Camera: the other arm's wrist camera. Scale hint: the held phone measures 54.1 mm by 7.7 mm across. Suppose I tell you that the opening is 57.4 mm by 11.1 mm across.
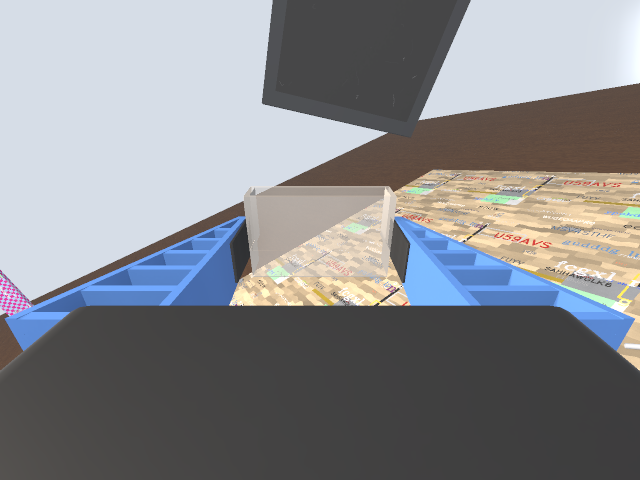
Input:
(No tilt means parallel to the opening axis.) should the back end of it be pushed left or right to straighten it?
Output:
left
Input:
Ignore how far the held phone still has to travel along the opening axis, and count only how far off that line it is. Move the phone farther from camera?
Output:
Yes
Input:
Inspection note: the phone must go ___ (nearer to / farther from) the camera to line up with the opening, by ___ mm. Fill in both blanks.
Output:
Farther from, 6.9 mm
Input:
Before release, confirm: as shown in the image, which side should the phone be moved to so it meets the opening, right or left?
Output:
Left
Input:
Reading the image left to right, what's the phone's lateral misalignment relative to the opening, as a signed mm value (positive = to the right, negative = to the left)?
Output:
+6.9 mm
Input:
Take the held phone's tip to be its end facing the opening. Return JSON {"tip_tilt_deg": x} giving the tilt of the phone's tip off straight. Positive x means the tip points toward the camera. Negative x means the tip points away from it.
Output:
{"tip_tilt_deg": -12}
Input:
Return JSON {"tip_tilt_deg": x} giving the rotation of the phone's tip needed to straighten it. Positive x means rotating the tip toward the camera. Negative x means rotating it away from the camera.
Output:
{"tip_tilt_deg": 12}
